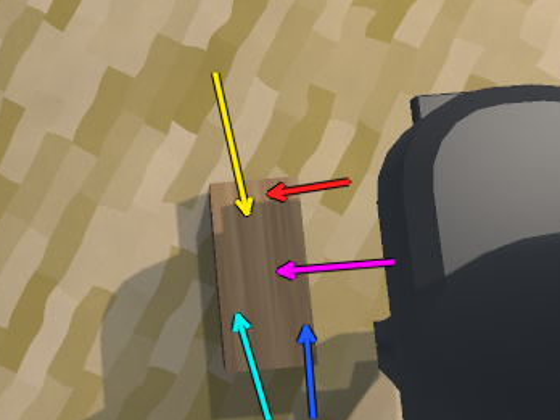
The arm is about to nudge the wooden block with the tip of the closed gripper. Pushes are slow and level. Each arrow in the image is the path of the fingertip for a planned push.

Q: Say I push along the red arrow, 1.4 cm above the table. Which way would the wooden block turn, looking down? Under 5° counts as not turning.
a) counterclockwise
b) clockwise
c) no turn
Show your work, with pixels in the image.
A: The push goes from (347, 181) to (270, 194).
In the image, it goes mostly left.
The center of mass is at (259, 273).
The push's line passes above the center of mass.
Pushing left, above the center of mass, turns it counterclockwise.
Answer: a
